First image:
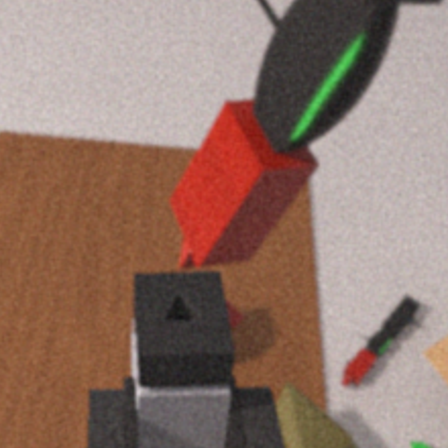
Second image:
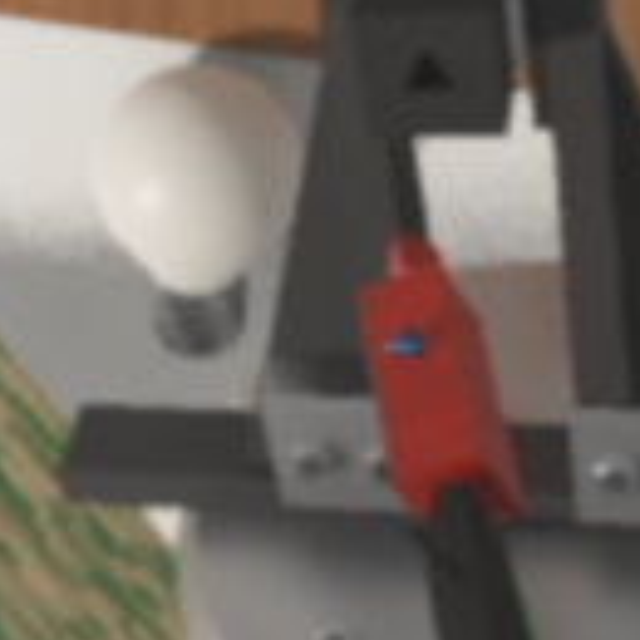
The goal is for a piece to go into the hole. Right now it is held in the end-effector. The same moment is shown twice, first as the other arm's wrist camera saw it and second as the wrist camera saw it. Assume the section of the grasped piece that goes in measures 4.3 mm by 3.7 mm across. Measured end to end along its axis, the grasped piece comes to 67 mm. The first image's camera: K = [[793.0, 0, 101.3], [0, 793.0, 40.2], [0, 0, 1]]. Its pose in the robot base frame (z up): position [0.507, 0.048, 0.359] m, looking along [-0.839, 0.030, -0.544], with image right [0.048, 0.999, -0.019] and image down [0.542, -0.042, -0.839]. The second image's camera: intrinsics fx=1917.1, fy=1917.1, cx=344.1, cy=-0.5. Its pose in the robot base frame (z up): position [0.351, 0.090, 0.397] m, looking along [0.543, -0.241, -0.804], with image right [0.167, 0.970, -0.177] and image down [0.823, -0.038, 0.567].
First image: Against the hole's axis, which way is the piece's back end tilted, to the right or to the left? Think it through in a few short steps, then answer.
Leading end at (191, 258)
30 mm back along its center line: (308, 74)
If it were straight, that would be at (205, 32)
The difference has a component of 104.3 px to the right
At about 11.44 px/mm, that's 104.3 / 11.44 = 9.1 mm
Its back end leans asin(9.1 / 30) = 18° that way, so its leading end points to the left
Final answer: Right
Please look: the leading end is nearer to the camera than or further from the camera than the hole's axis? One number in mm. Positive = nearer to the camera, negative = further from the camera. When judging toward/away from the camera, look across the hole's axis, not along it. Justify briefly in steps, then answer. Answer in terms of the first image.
The first image: leading end at (191, 258), hole at (181, 310)
The second image: leading end at (407, 248), hole at (428, 76)
Let g be the gap along the axis, d the offset away from the first image's camera, and s the offset to the right in the first image
s ≈ 0.7 mm
In the first image it looks 5.7 mm out along the axis: 0.61 g + 0.79 d = 5.7
In the second image it looks 13.0 mm out along the axis: 0.62 g - 0.77 d - 0.11 s = 13.0
Solving: g = 15.3 mm, d = -4.6 mm
Final answer: 4.6
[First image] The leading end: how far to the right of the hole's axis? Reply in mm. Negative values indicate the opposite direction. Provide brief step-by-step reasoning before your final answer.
Leading end at (191, 258), hole at (181, 310)
Gap along the axis ≈ 15.2 mm
Pushed straight in, it lands at (185, 342)
Its miss has a component of 5.9 px to the right
Scale that way ≈ 8.1 px/mm
Offset = 5.9 / 8.1 = 0.7 mm
Final answer: 0.7
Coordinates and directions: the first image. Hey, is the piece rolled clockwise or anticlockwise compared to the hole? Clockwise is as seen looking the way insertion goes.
Anticlockwise
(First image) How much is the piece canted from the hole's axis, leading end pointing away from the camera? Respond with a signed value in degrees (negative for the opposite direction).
7
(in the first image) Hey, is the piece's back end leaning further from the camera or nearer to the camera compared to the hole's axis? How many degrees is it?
7° nearer
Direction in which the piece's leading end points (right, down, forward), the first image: [-0.27, 0.71, 0.65]
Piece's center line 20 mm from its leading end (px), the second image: (453, 473)
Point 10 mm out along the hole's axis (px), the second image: (410, 156)
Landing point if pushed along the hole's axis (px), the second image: (435, 122)
